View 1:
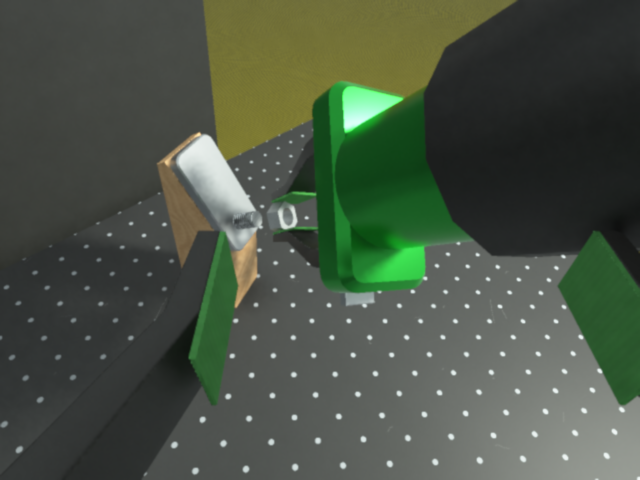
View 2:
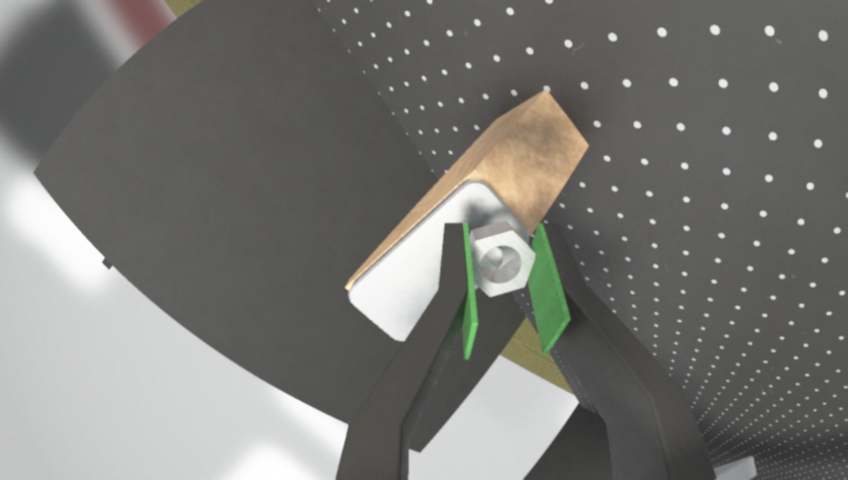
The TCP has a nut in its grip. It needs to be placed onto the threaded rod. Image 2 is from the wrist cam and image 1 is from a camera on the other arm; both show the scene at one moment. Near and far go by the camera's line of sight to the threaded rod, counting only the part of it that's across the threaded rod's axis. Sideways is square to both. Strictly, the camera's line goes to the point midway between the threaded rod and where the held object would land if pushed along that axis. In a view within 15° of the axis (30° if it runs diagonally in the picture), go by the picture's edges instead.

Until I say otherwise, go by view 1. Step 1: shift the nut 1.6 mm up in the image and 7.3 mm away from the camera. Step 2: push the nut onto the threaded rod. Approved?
Not yet. That move goes the wrong way. Shift the nut 1.6 mm up in the image and 7.3 mm towards the camera. Then guide it straight on.
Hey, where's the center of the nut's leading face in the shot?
[276, 218]
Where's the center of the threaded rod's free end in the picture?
[257, 218]
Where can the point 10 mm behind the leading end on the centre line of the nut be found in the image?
[287, 216]
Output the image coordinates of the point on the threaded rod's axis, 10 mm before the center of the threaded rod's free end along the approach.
[268, 217]
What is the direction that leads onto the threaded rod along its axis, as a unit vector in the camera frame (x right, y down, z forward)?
[-0.84, 0.08, 0.53]
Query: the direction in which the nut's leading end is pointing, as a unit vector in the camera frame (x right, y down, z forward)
[-0.84, 0.09, 0.53]
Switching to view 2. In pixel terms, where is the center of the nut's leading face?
[495, 251]
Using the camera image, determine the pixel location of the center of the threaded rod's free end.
[487, 259]
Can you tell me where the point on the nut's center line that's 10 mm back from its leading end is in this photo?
[501, 264]
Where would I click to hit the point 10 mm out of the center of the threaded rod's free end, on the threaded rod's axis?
[492, 271]
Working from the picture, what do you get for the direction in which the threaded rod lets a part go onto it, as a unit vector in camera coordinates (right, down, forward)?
[0.00, -0.32, 0.95]
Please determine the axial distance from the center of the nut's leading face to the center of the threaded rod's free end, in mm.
11.3 mm
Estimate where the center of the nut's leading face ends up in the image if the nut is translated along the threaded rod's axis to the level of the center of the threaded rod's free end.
[489, 239]
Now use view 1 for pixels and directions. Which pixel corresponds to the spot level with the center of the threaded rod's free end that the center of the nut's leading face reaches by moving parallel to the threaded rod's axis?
[264, 220]
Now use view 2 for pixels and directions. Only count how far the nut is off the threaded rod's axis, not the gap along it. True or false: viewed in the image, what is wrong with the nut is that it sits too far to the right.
True
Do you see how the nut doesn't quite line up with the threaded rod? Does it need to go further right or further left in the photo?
It needs to go further left.
